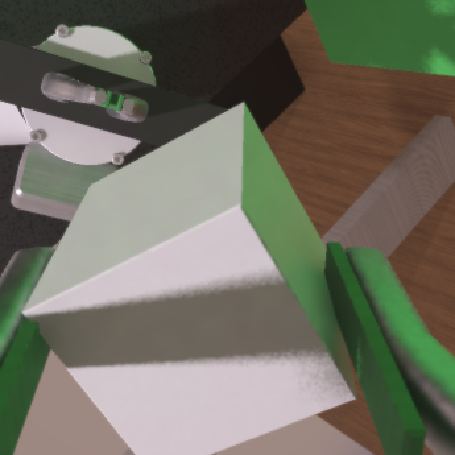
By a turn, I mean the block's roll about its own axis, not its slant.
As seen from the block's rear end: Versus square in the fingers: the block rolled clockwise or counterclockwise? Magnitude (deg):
counterclockwise, 30°

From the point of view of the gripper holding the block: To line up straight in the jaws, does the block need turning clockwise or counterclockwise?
clockwise

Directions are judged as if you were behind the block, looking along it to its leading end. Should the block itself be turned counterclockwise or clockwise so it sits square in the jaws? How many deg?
clockwise, 30°

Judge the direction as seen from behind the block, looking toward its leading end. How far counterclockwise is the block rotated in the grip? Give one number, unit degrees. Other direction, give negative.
30
